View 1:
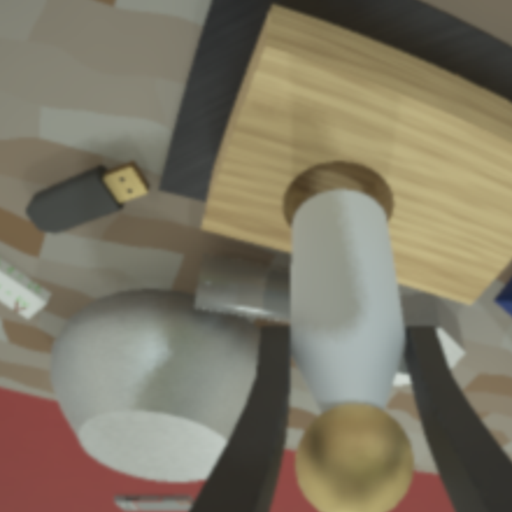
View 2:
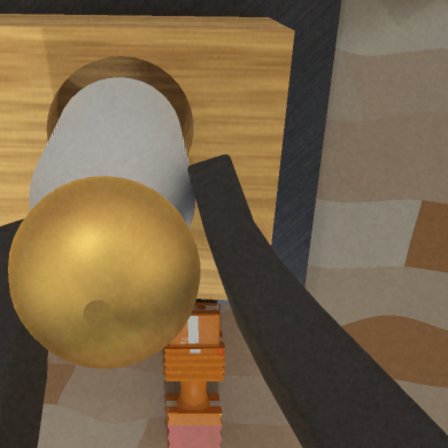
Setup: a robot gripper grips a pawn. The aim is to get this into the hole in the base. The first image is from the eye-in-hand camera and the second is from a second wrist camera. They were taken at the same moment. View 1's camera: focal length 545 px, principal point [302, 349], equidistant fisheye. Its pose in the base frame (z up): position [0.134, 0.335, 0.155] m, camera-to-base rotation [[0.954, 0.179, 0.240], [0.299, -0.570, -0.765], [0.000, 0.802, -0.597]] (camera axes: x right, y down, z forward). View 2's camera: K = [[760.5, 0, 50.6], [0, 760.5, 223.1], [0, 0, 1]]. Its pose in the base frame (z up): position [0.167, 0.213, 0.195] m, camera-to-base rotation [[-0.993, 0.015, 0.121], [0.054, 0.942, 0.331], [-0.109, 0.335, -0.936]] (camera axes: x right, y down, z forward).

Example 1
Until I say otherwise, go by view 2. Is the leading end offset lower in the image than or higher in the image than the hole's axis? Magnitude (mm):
0.0 mm
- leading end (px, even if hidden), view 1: [339, 226]
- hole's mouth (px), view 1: [338, 207]
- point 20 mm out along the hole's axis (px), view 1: [342, 256]
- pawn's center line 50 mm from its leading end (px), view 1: [350, 386]
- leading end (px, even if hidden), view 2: [118, 139]
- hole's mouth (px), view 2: [119, 130]
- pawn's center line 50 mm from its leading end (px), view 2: [108, 223]
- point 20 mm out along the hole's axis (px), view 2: [116, 154]
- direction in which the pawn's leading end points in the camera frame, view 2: [0.11, -0.34, 0.94]
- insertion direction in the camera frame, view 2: [0.11, -0.34, 0.94]
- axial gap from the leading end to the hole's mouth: 8.4 mm
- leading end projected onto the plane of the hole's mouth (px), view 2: [119, 130]
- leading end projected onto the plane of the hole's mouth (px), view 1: [338, 207]
